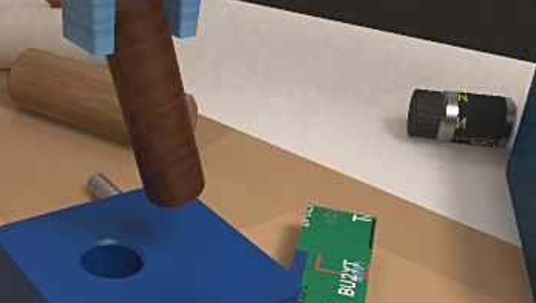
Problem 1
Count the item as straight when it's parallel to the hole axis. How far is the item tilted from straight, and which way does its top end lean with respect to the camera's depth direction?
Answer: 11 degrees, top end toward the camera

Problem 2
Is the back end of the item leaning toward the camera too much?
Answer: Yes

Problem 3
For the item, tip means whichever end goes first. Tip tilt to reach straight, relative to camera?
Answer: 11° toward the camera.

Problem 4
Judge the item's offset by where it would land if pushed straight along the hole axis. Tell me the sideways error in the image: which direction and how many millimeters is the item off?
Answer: Right, 17.9 mm

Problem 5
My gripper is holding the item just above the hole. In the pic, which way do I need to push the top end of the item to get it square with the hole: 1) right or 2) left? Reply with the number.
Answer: 1

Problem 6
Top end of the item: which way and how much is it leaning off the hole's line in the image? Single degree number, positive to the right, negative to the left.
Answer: -15°

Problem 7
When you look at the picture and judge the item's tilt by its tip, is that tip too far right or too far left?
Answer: The tip is too far right.
